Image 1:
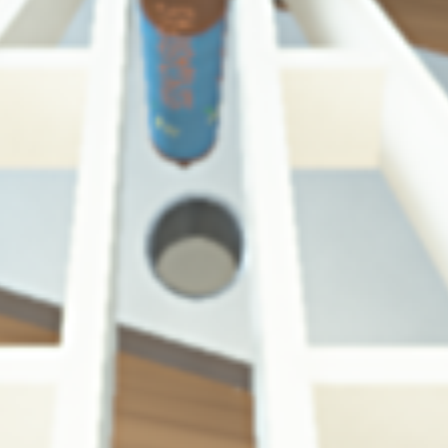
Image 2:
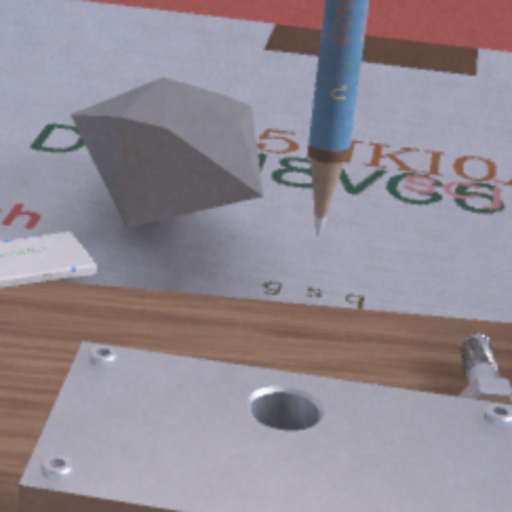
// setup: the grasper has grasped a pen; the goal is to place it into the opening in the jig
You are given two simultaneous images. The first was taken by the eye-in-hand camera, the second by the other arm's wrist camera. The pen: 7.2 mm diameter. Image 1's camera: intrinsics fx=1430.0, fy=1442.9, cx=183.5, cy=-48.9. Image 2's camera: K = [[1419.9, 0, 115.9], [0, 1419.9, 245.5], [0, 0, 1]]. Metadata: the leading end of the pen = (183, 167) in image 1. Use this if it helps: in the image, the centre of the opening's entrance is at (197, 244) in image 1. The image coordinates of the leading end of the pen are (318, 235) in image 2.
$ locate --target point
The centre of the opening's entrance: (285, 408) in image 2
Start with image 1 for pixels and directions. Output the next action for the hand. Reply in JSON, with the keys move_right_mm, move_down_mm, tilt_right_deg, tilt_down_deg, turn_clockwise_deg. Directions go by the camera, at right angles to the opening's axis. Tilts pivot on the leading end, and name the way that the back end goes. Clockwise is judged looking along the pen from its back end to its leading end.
{"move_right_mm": 1.9, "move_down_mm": 1.7, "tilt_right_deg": 0, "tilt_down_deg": 0, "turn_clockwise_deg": 0}
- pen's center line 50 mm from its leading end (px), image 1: (183, 22)
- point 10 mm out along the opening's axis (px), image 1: (198, 230)
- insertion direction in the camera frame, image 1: [0.00, 0.37, 0.93]
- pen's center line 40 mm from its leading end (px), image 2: (344, 22)
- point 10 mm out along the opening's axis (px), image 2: (290, 364)
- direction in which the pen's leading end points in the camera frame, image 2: [-0.04, 0.88, 0.47]
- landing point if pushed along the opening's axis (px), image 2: (296, 413)
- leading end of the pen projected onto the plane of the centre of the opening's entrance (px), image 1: (184, 232)

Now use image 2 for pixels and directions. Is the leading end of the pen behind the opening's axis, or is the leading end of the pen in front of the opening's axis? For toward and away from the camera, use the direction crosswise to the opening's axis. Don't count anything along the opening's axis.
in front

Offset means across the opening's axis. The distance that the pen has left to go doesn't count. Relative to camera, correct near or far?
Far
